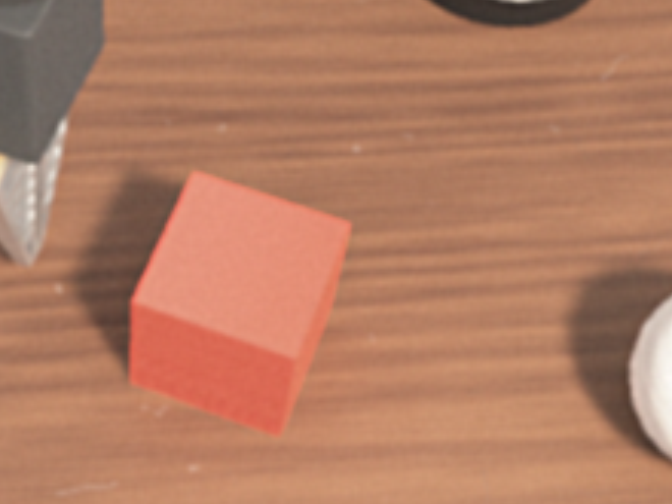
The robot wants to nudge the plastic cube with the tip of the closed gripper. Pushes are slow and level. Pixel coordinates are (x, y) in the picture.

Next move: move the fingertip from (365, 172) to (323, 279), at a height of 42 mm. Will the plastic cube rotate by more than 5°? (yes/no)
yes
